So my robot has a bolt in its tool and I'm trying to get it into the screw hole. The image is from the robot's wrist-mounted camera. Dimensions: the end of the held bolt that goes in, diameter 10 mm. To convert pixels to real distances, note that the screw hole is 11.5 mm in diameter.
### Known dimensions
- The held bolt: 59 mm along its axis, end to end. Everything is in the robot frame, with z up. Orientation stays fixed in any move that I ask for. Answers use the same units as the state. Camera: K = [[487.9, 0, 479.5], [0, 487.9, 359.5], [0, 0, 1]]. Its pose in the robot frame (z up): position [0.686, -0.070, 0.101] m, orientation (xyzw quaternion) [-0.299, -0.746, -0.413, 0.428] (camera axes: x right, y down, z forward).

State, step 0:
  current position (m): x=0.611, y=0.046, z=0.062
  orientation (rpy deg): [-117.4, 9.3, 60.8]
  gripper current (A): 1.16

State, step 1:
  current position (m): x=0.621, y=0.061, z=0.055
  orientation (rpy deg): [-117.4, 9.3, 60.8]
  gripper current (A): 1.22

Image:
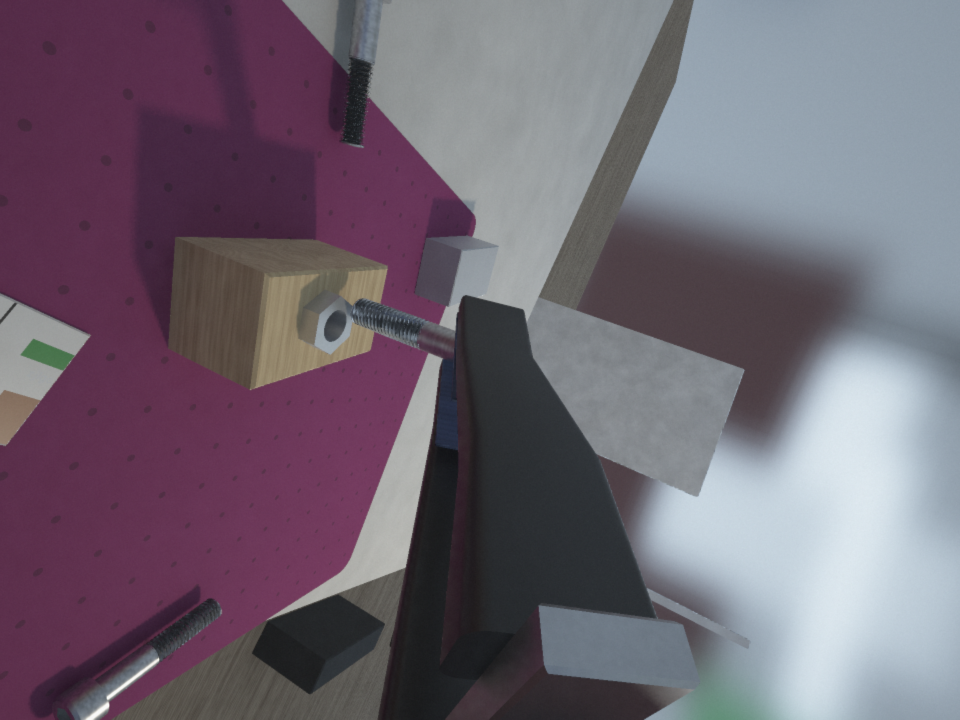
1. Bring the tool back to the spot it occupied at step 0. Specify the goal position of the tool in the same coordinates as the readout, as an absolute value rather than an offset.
x=0.611, y=0.046, z=0.062
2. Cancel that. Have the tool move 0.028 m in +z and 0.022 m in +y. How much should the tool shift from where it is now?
x=0.000, y=0.022, z=0.028
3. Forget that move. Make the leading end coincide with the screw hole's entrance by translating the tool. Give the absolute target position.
x=0.631, y=0.057, z=0.053
